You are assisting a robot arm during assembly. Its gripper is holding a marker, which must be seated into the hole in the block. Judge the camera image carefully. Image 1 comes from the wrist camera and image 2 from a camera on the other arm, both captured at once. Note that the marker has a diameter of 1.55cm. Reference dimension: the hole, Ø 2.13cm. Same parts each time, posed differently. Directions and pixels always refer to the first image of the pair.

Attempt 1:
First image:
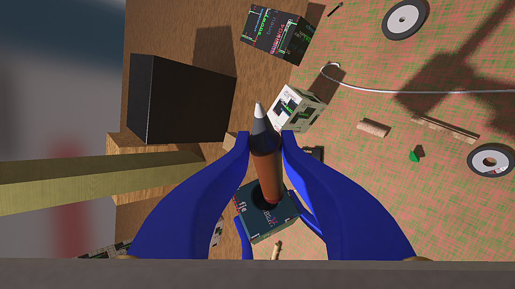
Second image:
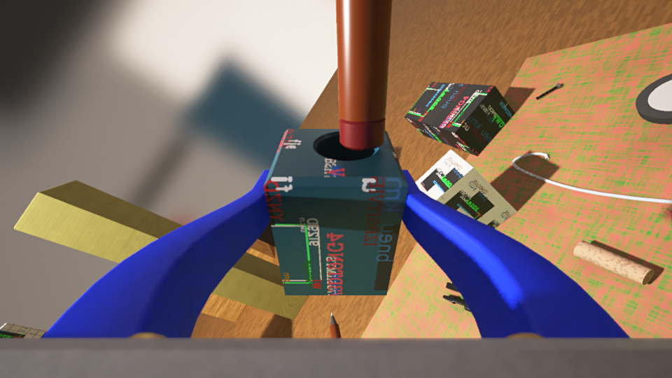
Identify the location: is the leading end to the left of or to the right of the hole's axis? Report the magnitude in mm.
Right, 5.7 mm
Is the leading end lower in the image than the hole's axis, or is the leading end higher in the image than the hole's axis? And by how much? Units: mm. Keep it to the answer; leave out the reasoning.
Higher, 1.0 mm
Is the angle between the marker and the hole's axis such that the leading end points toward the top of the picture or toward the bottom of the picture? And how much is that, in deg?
Down, 5°
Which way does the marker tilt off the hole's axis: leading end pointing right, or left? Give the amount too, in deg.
Right, 5°
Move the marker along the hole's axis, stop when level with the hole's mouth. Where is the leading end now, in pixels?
(273,194)

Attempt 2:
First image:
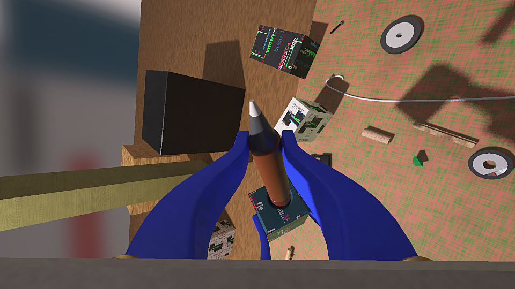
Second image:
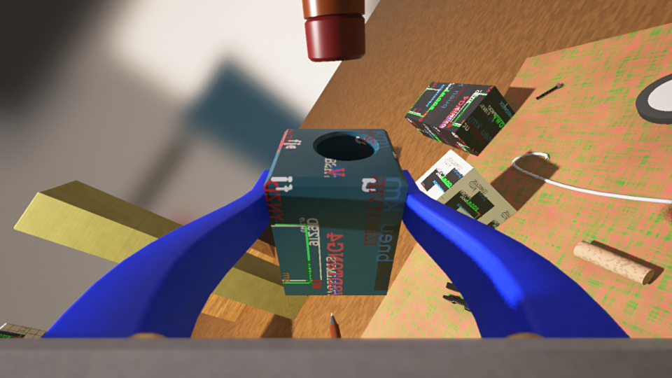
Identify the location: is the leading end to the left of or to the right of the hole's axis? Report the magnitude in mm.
Right, 0.9 mm
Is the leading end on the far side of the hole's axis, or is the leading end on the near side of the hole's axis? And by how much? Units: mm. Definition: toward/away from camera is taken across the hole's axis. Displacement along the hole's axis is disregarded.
Near side, 8.5 mm
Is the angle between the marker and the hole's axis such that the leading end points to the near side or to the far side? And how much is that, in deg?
Near side, 4°
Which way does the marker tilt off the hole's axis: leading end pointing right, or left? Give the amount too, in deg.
Right, 6°
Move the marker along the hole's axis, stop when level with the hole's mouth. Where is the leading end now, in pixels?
(280,206)
